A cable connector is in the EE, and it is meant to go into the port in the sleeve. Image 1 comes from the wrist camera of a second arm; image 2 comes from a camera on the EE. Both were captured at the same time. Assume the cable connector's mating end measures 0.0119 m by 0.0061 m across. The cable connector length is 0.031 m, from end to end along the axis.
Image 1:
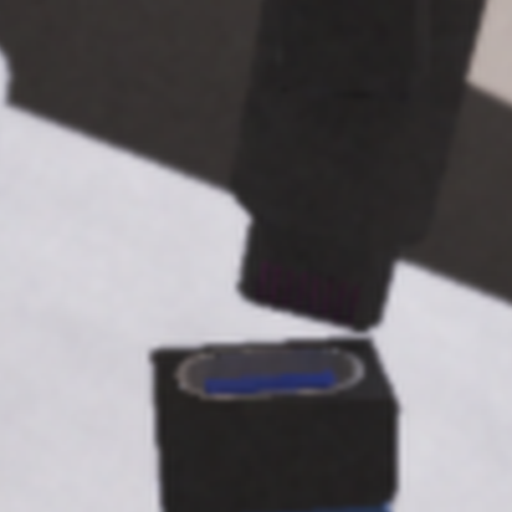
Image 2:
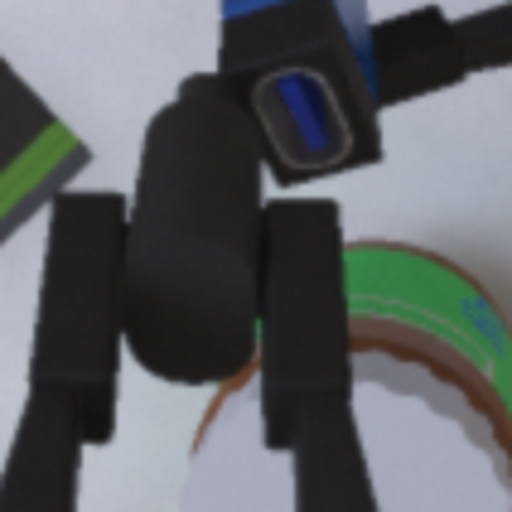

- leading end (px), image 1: (309, 305)
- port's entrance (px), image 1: (270, 371)
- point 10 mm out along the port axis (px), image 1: (268, 243)
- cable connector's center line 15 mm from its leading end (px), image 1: (348, 122)
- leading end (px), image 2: (208, 123)
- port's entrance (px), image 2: (303, 120)
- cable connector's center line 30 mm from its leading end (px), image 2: (190, 306)
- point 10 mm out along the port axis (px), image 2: (306, 189)
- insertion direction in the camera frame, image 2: [0.03, -0.67, 0.75]
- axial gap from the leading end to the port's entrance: 1.2 mm
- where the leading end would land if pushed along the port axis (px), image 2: (208, 115)
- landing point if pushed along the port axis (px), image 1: (309, 319)
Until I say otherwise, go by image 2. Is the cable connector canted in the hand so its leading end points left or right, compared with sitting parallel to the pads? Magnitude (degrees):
right, 2.1°
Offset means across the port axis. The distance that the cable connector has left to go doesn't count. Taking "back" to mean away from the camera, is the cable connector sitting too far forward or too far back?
too far forward
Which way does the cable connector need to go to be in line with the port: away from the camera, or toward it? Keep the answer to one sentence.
It needs to go away from the camera.
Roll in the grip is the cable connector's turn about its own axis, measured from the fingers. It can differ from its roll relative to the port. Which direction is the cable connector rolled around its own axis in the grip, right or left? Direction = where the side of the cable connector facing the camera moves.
left
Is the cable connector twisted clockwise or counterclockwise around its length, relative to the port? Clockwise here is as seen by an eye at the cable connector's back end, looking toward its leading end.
clockwise
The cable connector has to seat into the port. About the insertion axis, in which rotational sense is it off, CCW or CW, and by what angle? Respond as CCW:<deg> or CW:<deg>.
CW:19.2
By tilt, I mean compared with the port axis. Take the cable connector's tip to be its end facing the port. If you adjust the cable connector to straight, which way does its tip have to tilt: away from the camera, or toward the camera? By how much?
Toward the camera, 11.0 degrees
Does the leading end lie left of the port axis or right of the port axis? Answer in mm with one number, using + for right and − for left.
-9.5
